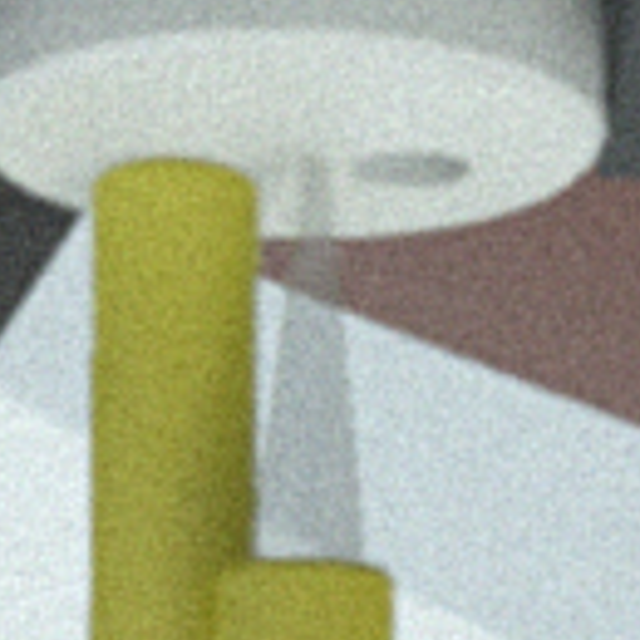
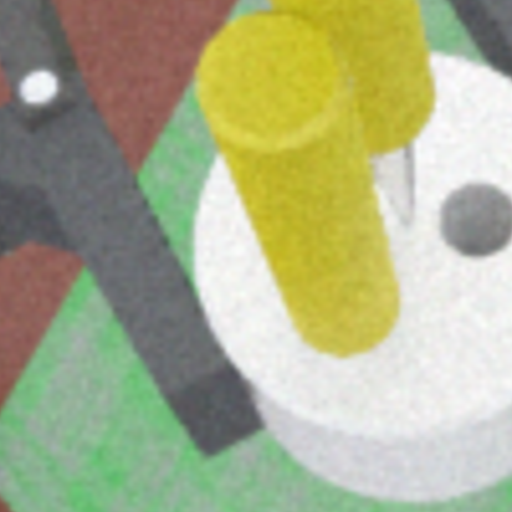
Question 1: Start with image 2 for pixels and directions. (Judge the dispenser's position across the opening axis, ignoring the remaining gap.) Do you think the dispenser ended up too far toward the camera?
No

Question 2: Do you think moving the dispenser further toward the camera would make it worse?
No

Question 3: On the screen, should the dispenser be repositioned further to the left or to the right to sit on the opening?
It should be repositioned further to the right.

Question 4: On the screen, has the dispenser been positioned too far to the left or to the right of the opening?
It has been positioned too far to the left.

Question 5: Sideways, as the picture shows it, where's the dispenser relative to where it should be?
Too far left

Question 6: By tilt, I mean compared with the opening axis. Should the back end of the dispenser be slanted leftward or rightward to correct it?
It should be slanted rightward.

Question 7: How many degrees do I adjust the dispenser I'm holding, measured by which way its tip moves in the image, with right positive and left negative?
-2°

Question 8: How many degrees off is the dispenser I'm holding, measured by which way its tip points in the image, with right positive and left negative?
2°

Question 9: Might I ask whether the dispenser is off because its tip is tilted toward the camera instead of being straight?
Yes
